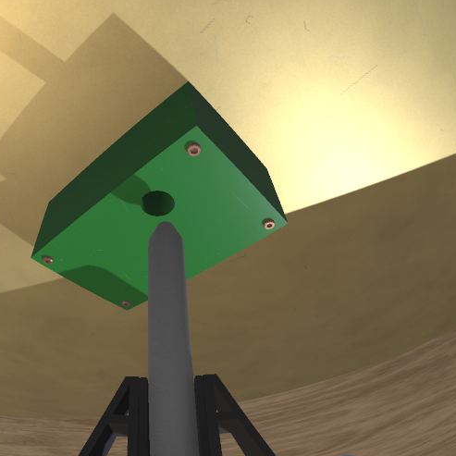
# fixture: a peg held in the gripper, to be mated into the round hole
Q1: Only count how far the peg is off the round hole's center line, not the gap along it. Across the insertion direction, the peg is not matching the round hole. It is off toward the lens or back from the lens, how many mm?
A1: Back from the lens, 4 mm.
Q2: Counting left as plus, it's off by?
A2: -3 mm
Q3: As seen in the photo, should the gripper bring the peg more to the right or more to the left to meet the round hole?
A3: It should bring it more to the left.
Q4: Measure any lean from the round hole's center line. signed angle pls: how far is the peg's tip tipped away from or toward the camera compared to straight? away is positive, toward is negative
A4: -3°
